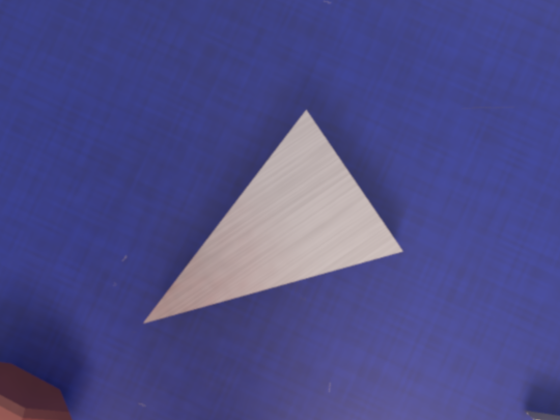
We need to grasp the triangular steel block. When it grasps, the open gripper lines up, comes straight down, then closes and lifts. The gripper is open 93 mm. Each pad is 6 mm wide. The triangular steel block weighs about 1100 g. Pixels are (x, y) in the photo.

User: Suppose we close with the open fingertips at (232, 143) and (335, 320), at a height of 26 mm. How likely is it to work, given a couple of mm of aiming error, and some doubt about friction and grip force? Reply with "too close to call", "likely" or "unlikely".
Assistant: too close to call
